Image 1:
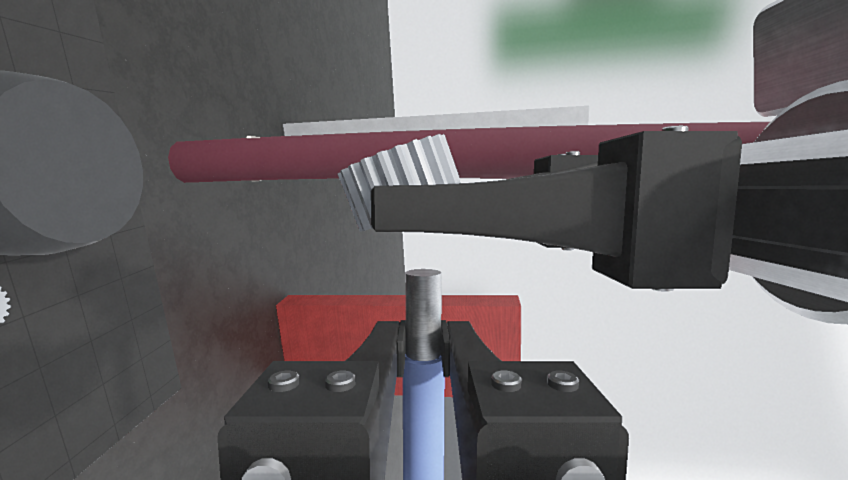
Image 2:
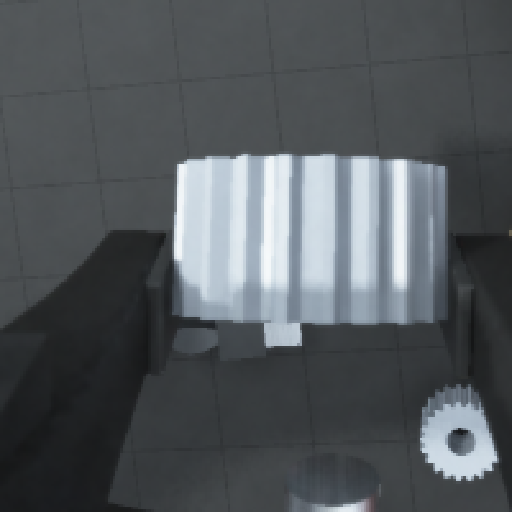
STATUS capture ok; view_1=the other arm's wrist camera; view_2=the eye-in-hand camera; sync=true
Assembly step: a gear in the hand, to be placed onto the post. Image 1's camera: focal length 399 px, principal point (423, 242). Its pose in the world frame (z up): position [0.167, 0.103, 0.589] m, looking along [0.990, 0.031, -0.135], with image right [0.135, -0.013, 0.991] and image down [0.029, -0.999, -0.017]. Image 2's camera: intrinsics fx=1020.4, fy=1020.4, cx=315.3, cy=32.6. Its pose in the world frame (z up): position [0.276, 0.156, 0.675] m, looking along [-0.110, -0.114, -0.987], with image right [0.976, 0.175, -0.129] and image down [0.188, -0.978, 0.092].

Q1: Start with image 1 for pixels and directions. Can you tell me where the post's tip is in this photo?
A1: (423, 272)
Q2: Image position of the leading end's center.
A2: (412, 212)
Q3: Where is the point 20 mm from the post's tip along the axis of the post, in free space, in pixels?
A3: (423, 198)
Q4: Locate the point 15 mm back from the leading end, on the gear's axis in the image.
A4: (391, 156)
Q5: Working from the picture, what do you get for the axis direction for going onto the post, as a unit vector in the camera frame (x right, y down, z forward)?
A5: [0.00, 0.99, 0.14]
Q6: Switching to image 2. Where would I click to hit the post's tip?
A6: (332, 478)
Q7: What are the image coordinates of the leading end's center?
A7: (310, 315)
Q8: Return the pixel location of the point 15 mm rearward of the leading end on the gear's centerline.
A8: (312, 171)
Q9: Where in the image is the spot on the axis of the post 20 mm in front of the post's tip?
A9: (334, 293)
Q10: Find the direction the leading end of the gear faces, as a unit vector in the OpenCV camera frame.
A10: [-0.02, 0.98, -0.22]
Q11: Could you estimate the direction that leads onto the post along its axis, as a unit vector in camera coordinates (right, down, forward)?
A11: [-0.01, 0.99, 0.13]
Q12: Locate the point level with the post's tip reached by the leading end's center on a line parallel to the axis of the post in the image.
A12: (308, 463)
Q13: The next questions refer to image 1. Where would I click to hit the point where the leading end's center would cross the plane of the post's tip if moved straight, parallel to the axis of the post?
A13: (412, 274)
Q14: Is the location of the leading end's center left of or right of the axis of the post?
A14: left
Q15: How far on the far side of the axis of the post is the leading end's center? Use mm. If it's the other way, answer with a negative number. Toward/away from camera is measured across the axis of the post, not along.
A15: -2.4
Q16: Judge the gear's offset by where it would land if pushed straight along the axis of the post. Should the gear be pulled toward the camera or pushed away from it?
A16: pushed
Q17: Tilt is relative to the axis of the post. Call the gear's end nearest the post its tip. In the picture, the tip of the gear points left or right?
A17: right
